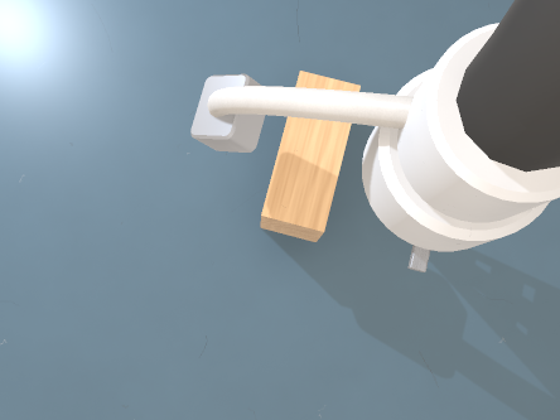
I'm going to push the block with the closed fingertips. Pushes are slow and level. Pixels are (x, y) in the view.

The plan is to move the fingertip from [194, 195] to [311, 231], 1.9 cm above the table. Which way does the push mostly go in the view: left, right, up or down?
right

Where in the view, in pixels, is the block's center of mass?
[308, 159]

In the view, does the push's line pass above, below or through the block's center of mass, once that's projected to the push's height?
Below it

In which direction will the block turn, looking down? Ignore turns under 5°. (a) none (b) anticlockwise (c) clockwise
b
